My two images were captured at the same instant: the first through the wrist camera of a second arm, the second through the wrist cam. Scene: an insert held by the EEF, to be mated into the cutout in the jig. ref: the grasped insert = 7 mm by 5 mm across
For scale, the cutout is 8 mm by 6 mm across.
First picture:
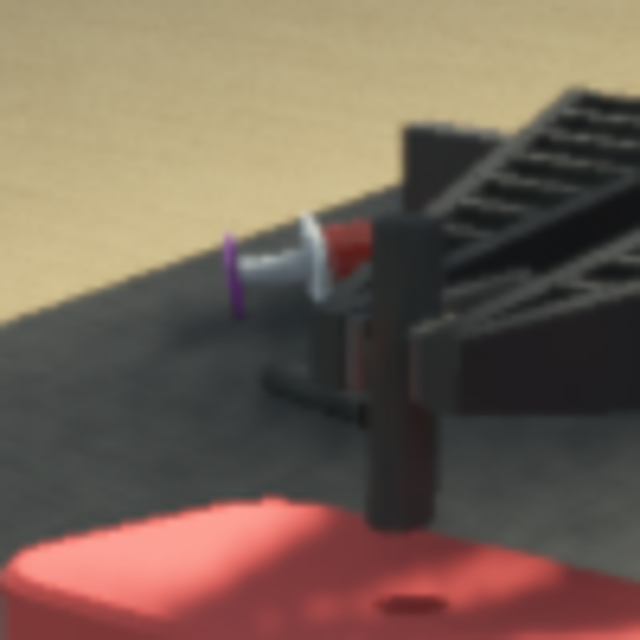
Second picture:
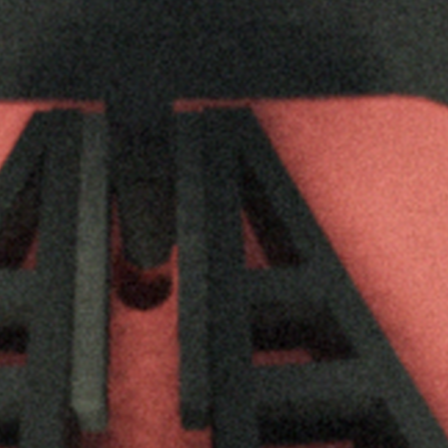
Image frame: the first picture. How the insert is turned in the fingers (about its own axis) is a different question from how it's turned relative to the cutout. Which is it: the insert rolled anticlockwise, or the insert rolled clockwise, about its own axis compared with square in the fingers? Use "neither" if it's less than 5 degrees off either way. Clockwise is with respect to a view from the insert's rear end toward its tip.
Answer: neither
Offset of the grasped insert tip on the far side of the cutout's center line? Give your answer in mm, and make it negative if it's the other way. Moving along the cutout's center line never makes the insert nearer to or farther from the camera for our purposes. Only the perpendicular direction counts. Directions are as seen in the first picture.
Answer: -1
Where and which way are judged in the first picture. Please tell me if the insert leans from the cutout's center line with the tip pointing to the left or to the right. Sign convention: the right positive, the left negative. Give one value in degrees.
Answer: 0
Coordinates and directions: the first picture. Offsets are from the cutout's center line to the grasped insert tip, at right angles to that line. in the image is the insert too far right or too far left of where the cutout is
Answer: too far left
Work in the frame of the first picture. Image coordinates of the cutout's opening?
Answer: [410, 604]
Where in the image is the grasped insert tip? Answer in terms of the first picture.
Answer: [400, 525]
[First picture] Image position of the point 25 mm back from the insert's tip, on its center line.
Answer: [408, 242]
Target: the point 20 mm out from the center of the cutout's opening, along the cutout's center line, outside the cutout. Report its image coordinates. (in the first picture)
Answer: [418, 385]
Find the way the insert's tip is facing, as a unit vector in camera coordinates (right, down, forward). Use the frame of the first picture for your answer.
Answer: [-0.03, 0.90, 0.43]
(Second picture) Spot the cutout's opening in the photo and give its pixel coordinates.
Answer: [143, 275]
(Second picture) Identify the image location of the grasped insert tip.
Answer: [147, 237]
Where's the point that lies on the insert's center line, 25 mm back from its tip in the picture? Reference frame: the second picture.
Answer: [139, 98]
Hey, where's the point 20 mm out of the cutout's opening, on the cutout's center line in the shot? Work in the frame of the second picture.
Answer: [139, 192]
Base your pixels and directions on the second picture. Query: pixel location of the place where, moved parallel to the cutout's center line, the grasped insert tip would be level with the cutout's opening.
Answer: [148, 264]
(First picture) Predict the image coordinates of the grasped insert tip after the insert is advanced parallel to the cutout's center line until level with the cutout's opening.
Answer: [398, 605]
